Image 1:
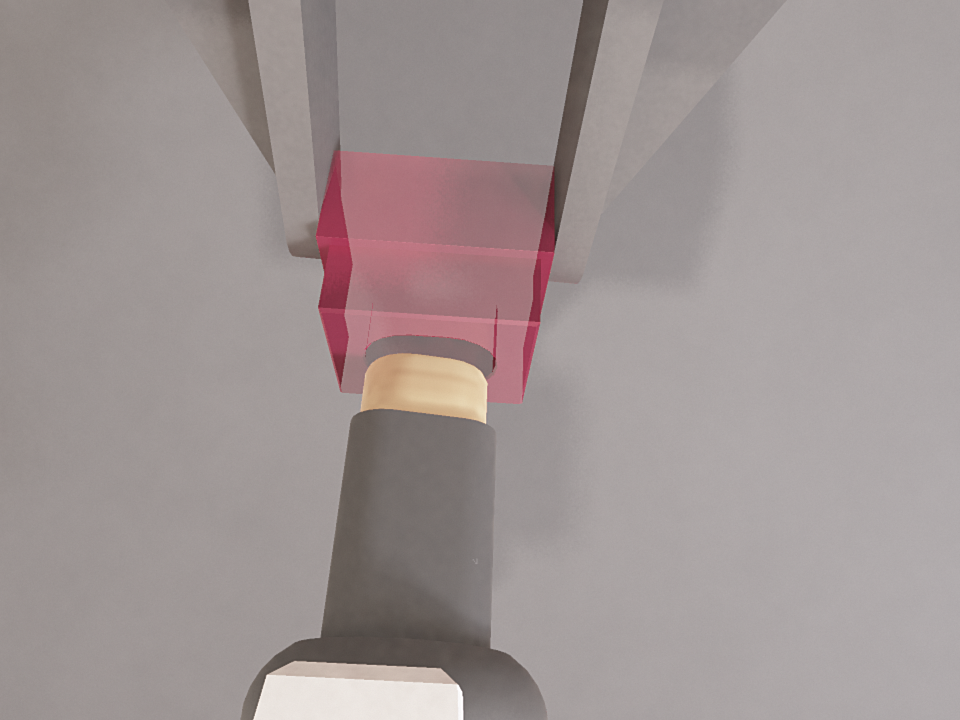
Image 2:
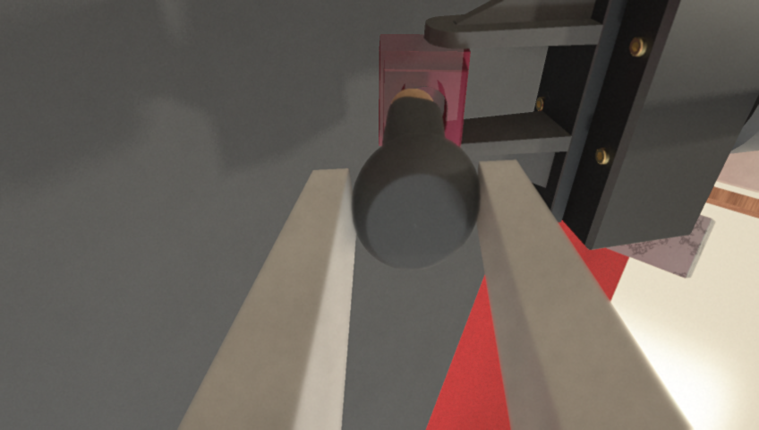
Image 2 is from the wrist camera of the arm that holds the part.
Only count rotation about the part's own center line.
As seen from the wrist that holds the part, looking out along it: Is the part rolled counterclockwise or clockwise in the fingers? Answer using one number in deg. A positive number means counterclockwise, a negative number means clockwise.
-14
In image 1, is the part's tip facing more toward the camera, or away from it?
Away
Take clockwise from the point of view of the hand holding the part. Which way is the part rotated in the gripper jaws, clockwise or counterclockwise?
Clockwise
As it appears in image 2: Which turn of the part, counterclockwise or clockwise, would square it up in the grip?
Counterclockwise
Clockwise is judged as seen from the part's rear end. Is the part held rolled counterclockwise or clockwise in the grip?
Clockwise
